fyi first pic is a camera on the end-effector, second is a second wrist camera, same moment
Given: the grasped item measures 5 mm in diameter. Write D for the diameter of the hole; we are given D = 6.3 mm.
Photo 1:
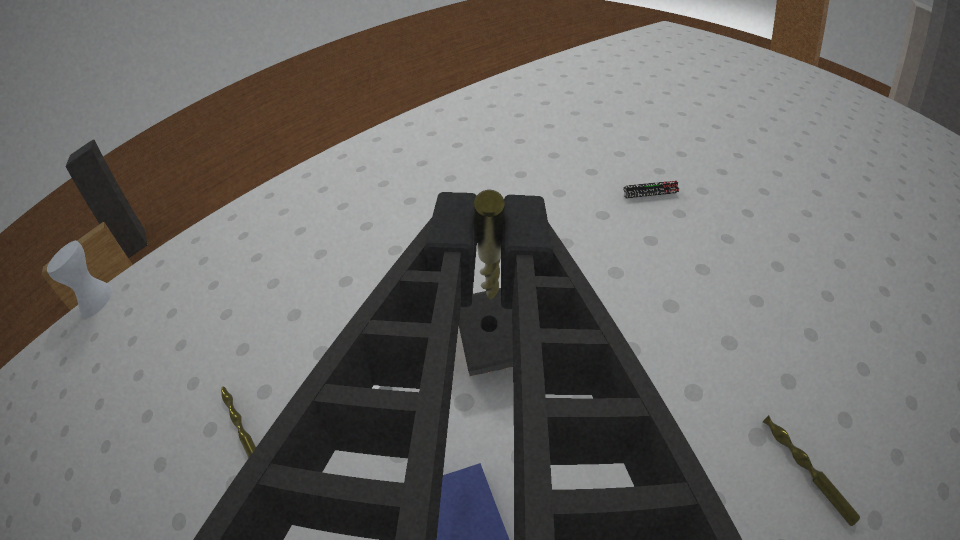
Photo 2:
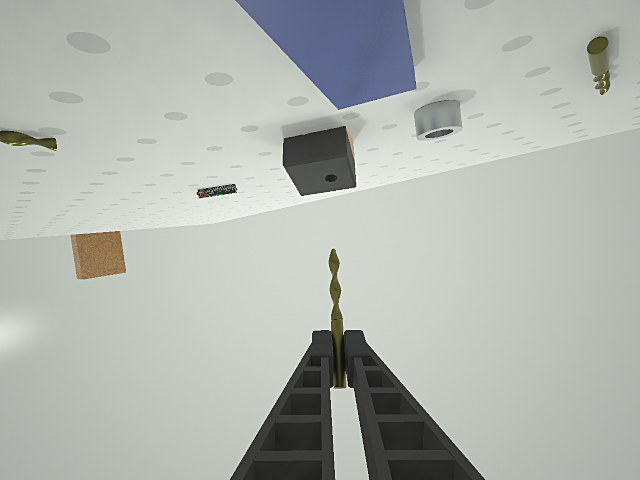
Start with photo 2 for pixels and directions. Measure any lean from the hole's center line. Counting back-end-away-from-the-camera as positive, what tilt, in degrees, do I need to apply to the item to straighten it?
2 degrees
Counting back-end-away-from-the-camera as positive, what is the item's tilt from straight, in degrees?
-2 degrees
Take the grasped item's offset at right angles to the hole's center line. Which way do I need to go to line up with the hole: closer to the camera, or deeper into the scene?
Closer to the camera.
